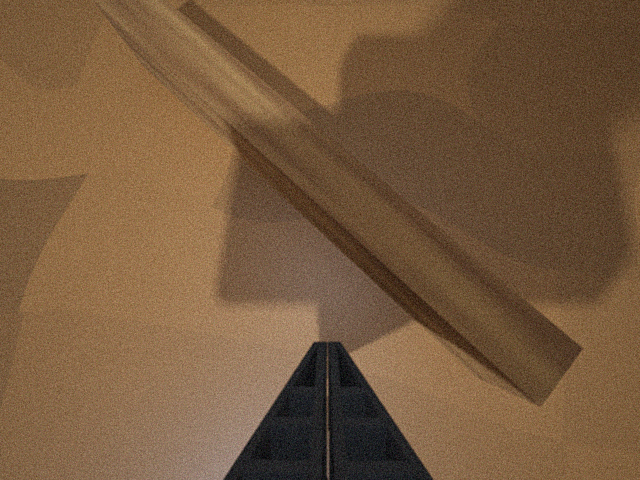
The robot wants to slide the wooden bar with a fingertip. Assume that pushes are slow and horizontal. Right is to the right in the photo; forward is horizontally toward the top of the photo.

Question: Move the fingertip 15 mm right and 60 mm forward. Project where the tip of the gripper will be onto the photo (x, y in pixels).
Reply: (366, 189)

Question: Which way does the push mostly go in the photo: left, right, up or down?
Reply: up

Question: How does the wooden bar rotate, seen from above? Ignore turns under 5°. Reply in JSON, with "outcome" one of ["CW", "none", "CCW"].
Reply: {"outcome": "CCW"}
